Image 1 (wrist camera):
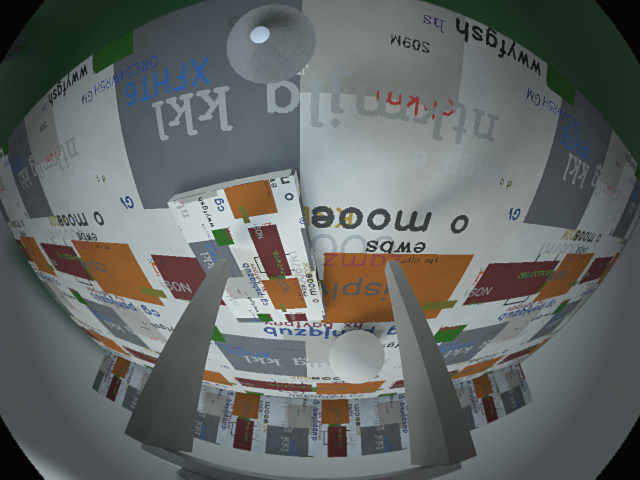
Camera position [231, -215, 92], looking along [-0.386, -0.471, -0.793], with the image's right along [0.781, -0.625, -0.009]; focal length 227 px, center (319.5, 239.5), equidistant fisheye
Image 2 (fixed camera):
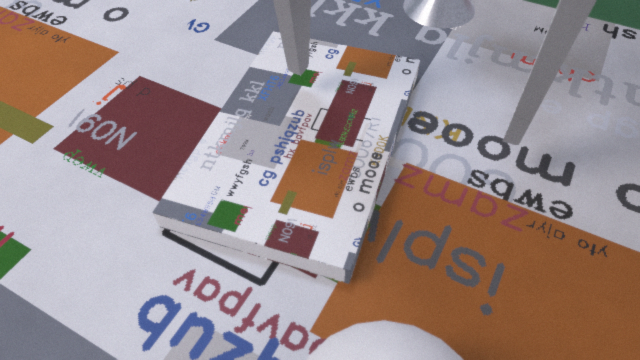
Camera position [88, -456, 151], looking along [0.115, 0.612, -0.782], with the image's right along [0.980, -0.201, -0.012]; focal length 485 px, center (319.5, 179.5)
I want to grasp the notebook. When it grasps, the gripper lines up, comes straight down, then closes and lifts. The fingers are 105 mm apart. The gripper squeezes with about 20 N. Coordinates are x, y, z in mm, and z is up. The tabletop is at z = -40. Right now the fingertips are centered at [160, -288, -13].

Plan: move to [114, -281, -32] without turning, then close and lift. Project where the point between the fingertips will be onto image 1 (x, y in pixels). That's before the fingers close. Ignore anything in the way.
[258, 268]

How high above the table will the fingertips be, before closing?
8 mm

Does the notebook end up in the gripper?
Yes.
